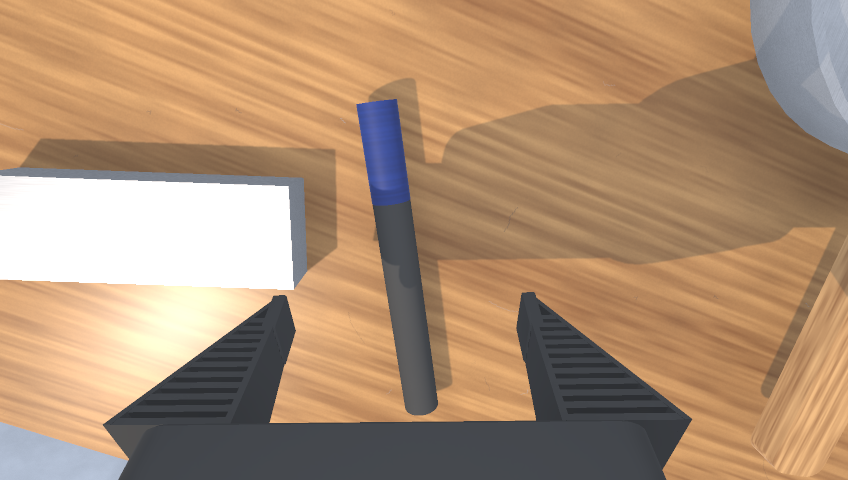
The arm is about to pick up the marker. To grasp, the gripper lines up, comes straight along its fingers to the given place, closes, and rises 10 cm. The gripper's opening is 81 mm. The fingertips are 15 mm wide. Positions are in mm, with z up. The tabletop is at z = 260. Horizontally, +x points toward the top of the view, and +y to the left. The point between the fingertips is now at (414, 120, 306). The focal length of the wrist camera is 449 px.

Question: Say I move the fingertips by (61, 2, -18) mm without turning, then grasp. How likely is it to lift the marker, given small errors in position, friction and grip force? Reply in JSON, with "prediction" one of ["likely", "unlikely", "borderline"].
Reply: {"prediction": "unlikely"}

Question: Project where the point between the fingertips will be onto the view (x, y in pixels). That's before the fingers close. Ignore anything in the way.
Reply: (399, 134)

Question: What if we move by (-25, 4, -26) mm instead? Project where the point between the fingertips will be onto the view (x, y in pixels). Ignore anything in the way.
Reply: (398, 339)

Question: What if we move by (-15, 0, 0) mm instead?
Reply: (405, 348)
